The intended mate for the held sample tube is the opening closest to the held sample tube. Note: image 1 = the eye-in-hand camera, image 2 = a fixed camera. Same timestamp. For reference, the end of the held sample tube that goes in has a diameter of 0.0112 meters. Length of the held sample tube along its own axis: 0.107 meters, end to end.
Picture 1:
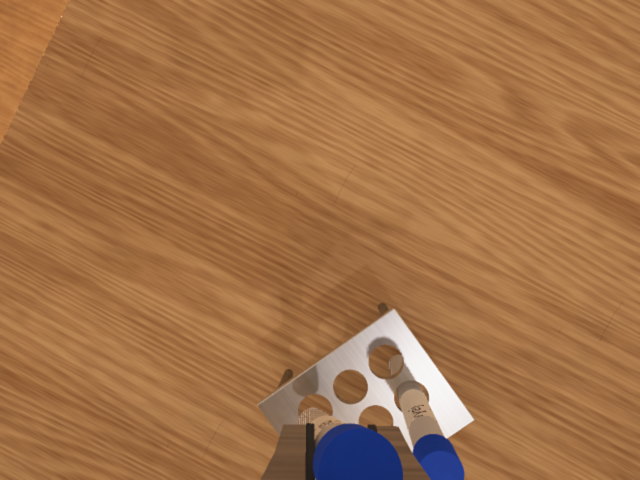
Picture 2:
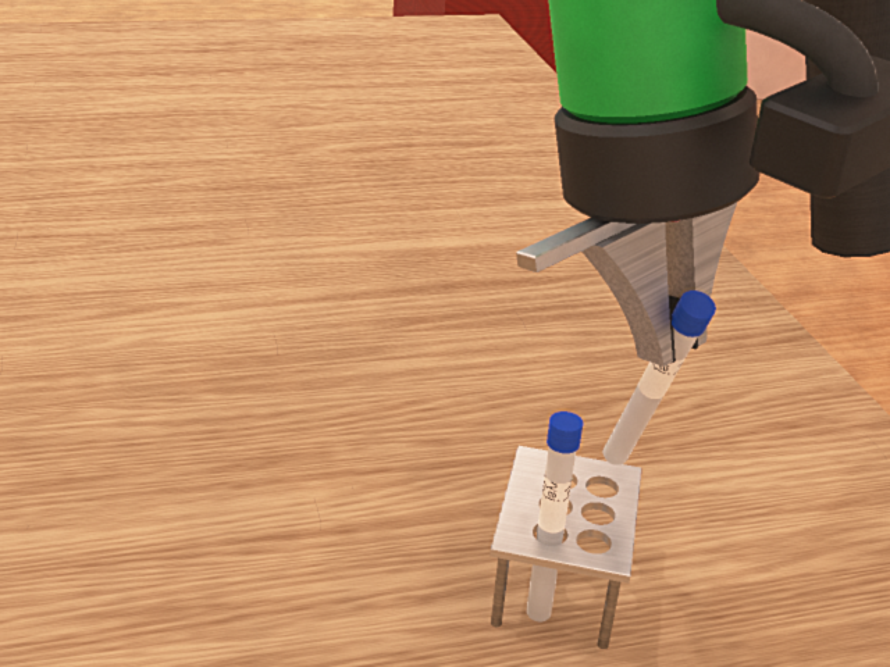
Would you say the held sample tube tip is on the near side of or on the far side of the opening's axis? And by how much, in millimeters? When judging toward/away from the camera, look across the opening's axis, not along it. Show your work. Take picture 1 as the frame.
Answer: Picture 1: tip at [312, 423], opening at [315, 411]
Picture 2: tip at [614, 455], opening at [602, 486]
Let g be the gap along the axis, d the offset away from picture 1's camera, and s the offset to the right in picture 1
s ≈ -0.4 mm
In picture 1 it looks 4.3 mm out along the axis: 0.38 g + 0.92 d = 4.3
In picture 2 it looks 14.6 mm out along the axis: 0.78 g + 0.44 d - 0.44 s = 14.6
Solving: g = 20.7 mm, d = -3.9 mm
So: Near side, 3.9 mm

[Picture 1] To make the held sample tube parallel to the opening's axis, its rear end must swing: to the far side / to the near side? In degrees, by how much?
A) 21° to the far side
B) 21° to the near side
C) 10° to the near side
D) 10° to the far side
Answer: A
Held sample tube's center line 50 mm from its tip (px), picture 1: [325, 436]
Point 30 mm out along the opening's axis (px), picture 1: [309, 444]
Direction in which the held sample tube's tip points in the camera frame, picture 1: [-0.09, 0.32, 0.94]
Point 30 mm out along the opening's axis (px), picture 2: [611, 433]
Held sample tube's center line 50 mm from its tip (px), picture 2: [650, 391]
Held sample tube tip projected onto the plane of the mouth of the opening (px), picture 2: [608, 491]
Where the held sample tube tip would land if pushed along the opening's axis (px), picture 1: [316, 402]
